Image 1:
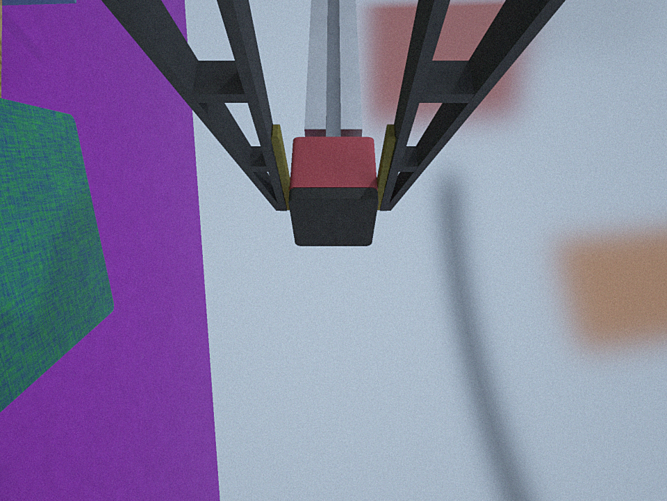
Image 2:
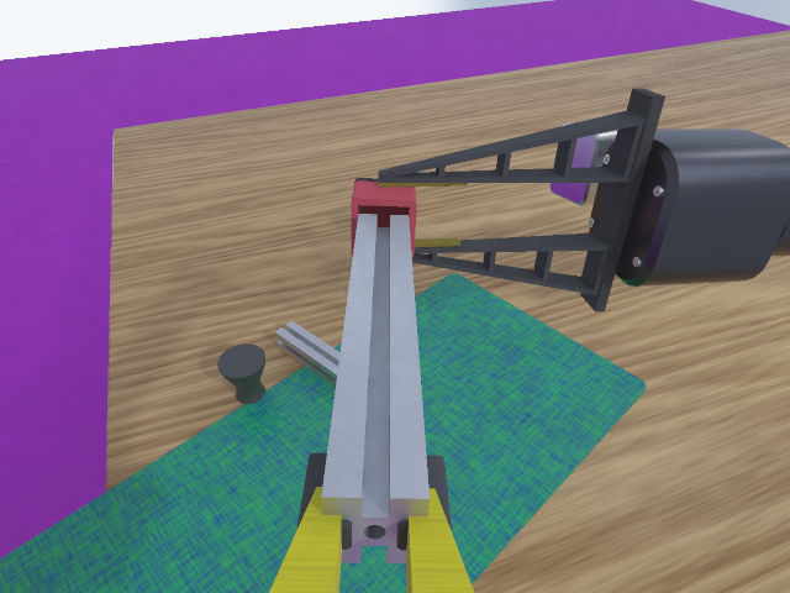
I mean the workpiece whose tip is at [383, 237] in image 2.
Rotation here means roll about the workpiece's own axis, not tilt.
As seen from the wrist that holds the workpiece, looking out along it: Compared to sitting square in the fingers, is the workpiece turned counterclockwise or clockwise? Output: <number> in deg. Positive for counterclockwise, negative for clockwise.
0.0
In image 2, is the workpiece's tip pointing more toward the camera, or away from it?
away
